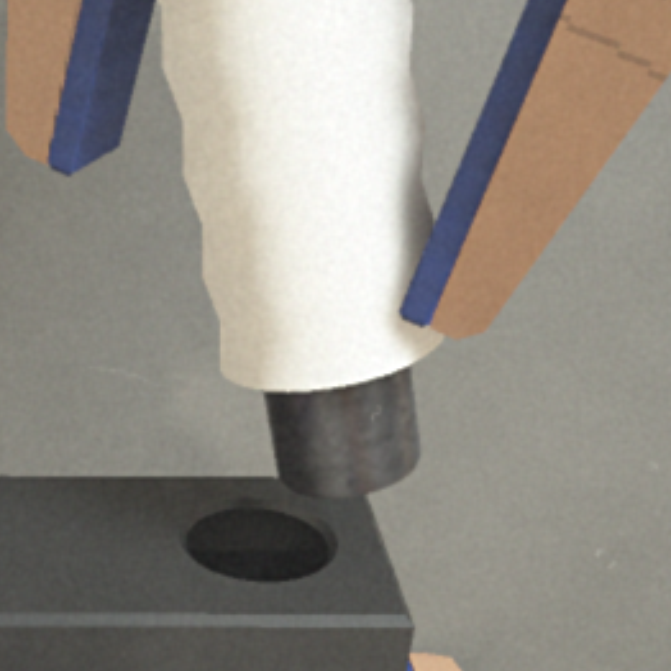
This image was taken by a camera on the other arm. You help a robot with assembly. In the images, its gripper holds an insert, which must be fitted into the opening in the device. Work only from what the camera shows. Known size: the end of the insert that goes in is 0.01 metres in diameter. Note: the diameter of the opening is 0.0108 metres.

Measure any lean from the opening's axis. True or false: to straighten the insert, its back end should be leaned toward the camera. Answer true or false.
true

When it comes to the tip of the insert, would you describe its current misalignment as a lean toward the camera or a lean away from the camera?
Toward

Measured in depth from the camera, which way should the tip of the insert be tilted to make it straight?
Away from the camera

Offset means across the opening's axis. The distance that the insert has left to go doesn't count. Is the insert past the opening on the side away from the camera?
No

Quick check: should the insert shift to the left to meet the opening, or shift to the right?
It should shift to the left.

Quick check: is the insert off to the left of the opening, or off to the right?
It's off to the right.

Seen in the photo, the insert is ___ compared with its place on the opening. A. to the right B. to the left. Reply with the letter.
A

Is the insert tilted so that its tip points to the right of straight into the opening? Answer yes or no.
yes

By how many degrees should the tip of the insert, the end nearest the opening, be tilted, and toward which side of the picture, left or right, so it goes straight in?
15° to the left
